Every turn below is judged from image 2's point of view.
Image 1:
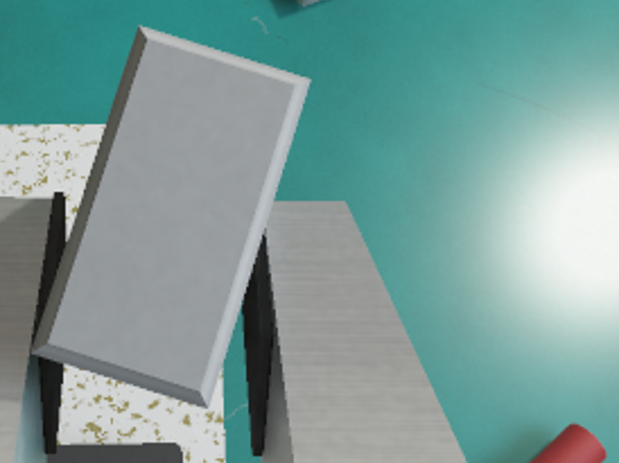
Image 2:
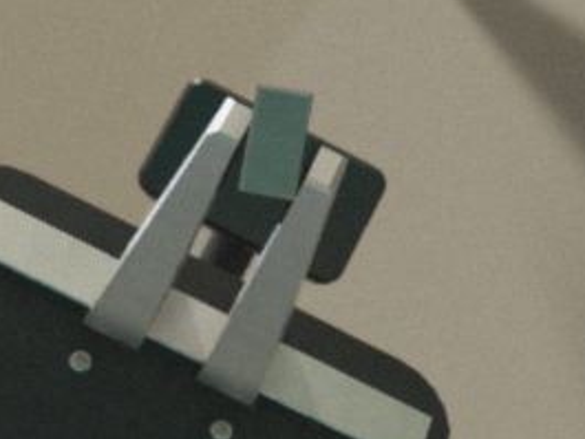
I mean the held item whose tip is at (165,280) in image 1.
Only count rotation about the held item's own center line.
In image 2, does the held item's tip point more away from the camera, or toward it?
toward

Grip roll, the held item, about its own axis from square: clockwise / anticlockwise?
anticlockwise
